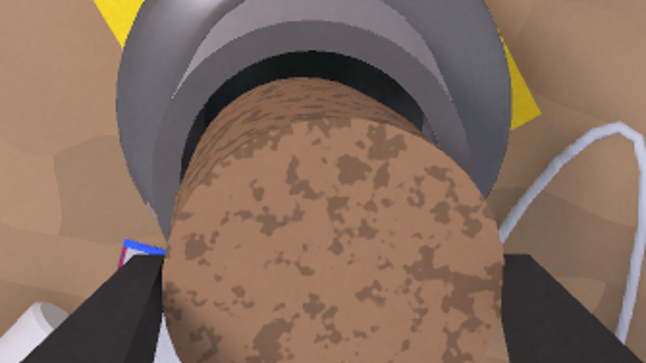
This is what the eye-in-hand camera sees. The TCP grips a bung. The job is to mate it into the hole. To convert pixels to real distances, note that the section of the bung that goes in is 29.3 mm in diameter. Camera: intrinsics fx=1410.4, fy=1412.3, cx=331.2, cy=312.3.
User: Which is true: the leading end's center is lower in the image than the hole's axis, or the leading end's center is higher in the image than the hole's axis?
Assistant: lower

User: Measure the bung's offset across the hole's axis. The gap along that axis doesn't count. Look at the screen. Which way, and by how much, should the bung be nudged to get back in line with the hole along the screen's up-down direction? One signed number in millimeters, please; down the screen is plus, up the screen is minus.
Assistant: -0.6 mm

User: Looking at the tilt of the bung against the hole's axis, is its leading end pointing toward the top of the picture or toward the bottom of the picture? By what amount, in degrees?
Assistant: 0°

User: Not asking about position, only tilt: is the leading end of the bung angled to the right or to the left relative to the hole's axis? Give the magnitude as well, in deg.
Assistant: left, 6°

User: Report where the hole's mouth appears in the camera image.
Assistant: (311, 182)

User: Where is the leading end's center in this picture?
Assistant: (302, 191)

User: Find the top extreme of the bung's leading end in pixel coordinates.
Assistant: (301, 77)

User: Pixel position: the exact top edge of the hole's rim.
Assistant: (311, 50)

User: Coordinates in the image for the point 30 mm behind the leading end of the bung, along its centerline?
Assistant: (330, 275)

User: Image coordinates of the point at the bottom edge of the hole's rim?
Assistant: (312, 306)

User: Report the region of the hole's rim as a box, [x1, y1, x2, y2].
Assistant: [181, 51, 442, 305]

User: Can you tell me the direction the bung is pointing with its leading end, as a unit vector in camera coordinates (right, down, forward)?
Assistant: [-0.11, -0.34, 0.93]

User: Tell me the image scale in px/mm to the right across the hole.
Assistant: 8.8

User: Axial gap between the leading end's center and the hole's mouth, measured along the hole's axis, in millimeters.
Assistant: Unclear from nearly end-on: about 0 to 8 mm. A look from the side would help.

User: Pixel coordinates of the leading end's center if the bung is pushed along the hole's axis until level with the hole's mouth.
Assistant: (302, 187)

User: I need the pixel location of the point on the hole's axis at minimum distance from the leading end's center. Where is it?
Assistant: (311, 185)

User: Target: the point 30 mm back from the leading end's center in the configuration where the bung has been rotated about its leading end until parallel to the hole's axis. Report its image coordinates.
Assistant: (297, 274)

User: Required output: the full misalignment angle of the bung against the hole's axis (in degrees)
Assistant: 6°
